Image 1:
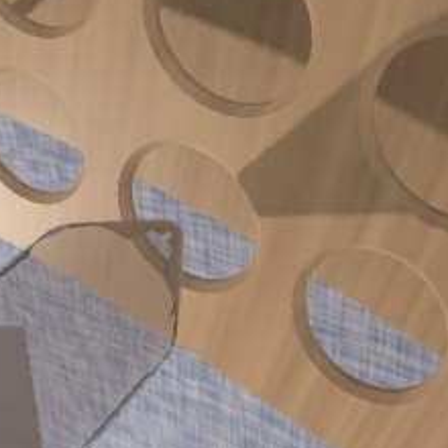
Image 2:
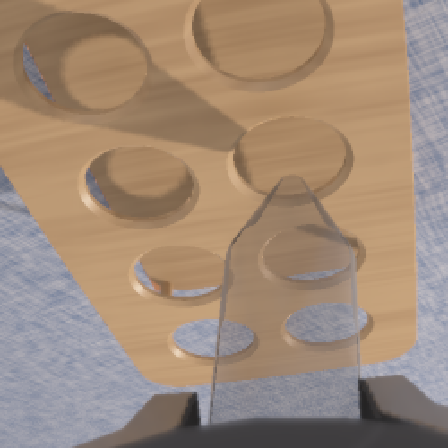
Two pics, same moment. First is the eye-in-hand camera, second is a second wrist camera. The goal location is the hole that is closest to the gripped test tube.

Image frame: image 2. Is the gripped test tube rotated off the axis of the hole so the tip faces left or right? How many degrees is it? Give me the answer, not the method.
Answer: right, 4 deg

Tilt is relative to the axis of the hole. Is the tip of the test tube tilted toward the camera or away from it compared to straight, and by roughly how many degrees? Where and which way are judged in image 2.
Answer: Away from the camera, 5°

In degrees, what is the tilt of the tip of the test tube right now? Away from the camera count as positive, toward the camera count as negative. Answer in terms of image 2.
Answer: +5°

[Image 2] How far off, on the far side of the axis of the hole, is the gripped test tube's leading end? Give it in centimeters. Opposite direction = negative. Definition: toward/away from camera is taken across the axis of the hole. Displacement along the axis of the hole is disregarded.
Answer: -0.02
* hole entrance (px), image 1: [186, 219]
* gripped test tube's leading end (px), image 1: [166, 236]
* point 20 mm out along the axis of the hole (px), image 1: [125, 269]
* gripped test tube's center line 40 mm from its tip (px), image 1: [42, 357]
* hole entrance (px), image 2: [290, 164]
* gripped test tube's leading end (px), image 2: [292, 185]
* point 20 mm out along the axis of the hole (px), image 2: [296, 228]
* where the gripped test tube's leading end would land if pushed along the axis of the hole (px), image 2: [289, 163]
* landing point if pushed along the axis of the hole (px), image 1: [187, 219]
